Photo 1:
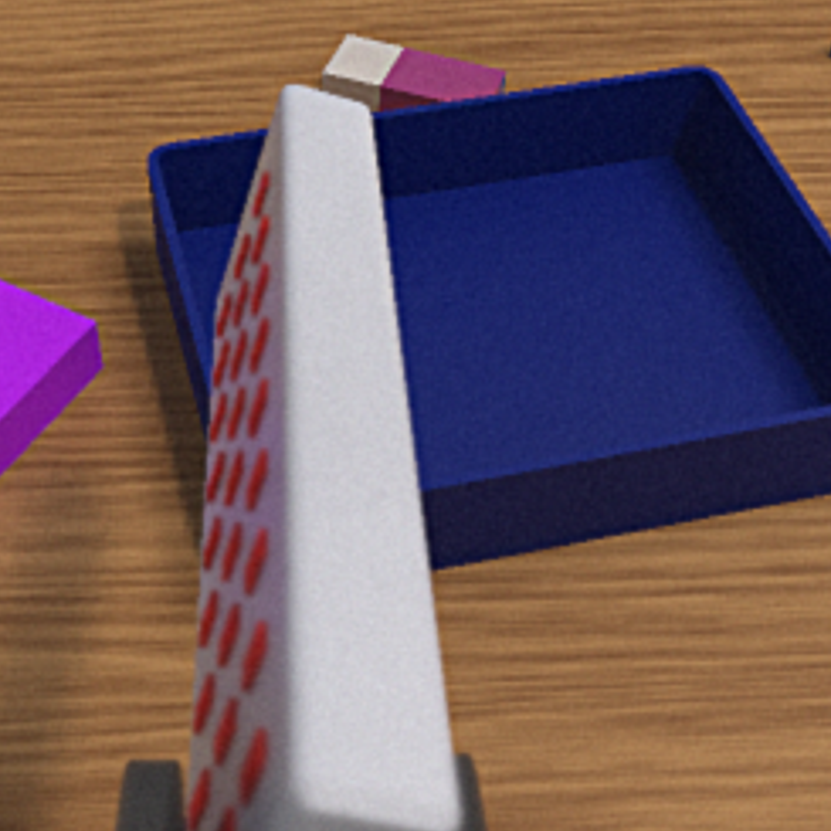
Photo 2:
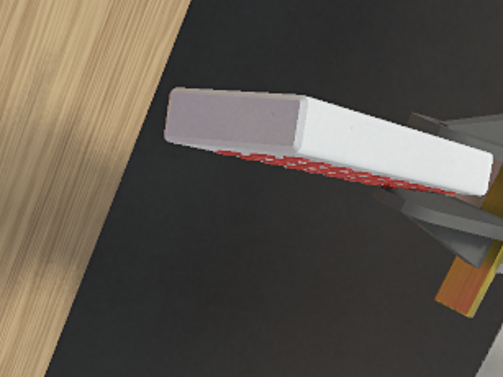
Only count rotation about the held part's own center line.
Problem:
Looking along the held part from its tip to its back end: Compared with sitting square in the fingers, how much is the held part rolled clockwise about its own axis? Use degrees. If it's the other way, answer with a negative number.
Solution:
-17
